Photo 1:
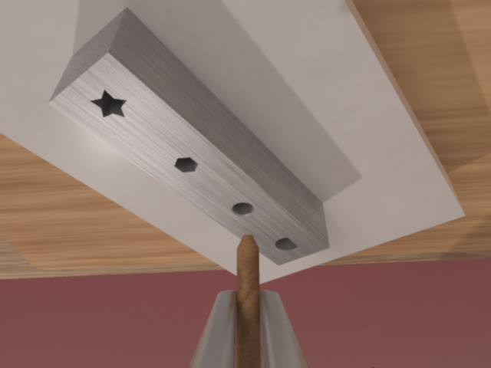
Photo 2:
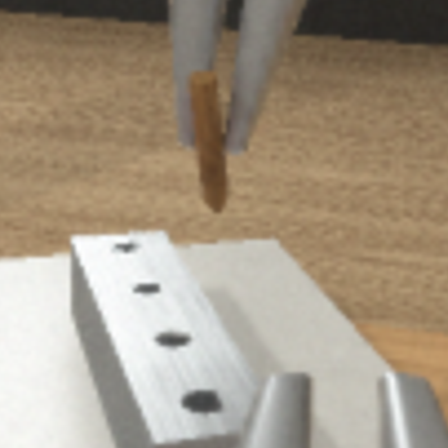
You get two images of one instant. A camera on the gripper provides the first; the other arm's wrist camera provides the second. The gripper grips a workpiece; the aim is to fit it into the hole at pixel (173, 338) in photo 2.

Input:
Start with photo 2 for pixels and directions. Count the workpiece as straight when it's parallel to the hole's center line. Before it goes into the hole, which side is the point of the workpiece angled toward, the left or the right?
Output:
It's angled toward the right.

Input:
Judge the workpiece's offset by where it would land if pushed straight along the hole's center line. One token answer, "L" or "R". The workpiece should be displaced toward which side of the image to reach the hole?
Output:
L

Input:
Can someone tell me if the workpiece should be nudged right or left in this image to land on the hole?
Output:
It should be nudged left.

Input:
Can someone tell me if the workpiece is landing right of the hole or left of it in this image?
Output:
It's landing right of it.

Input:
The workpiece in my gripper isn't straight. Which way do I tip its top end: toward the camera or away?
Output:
Away from the camera.

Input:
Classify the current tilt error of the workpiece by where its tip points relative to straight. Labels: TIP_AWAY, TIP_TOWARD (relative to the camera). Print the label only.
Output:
TIP_AWAY

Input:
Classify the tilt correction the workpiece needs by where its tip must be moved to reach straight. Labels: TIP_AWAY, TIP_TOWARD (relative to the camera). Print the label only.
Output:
TIP_TOWARD

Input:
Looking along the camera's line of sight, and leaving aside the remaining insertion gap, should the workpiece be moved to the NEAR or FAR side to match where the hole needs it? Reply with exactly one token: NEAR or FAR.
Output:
NEAR

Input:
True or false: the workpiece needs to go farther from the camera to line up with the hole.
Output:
False

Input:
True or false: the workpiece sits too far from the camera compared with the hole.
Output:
True
